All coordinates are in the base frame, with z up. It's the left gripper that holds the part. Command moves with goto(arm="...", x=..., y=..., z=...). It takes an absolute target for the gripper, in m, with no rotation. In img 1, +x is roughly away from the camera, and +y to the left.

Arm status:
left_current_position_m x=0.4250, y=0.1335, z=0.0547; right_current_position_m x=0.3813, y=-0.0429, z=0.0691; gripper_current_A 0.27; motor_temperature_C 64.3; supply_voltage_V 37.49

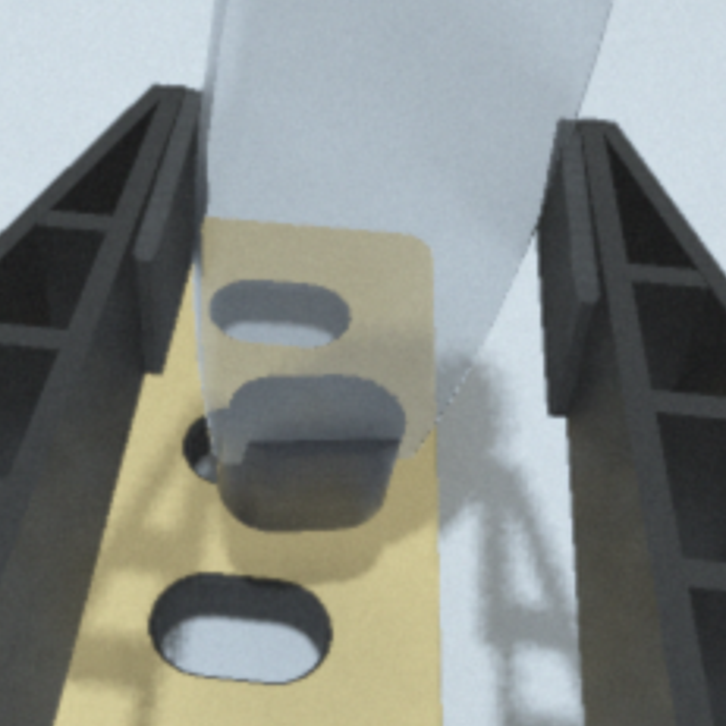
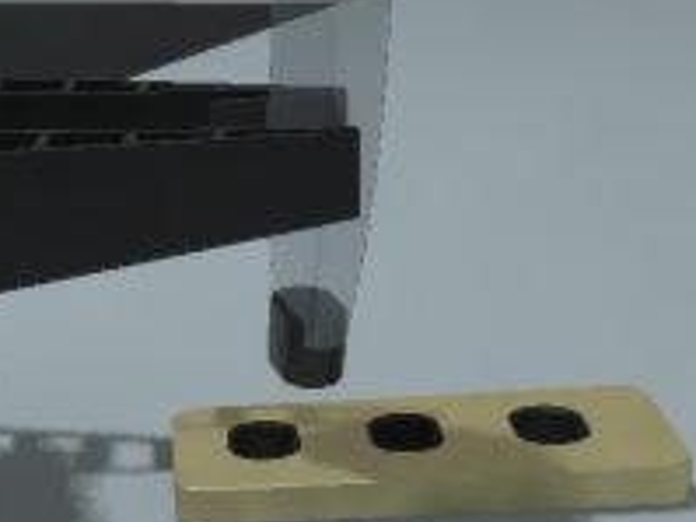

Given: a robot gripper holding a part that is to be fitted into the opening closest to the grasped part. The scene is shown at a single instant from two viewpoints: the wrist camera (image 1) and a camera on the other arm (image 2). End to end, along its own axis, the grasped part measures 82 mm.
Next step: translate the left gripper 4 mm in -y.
goto(arm="left", x=0.4250, y=0.1295, z=0.0547)
